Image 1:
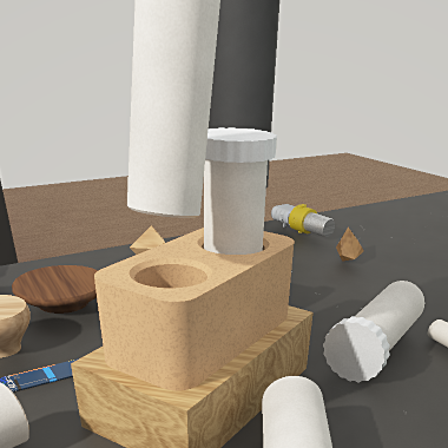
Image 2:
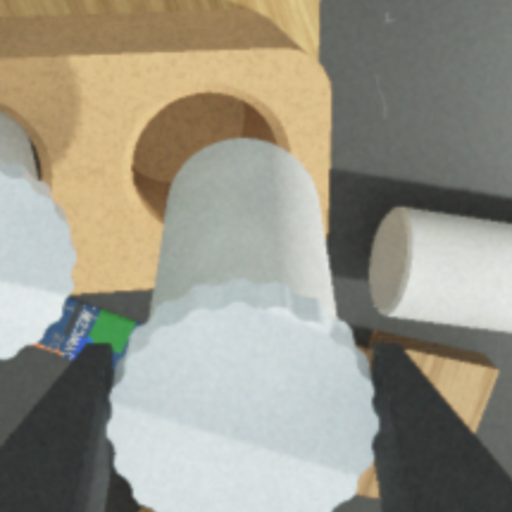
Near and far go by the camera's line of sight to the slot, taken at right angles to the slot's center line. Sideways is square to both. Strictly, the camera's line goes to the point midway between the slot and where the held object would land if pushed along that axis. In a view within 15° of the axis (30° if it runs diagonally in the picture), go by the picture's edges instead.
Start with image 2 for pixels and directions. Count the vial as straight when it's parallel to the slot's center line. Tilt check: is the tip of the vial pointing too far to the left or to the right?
right
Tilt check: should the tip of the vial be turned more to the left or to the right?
left
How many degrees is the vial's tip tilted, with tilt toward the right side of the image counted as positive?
10°
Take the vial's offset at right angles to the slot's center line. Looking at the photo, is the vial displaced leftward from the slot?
No
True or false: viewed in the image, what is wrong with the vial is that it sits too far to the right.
True
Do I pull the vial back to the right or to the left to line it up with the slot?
left
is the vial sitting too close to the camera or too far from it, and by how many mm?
too far from the camera, 1 mm
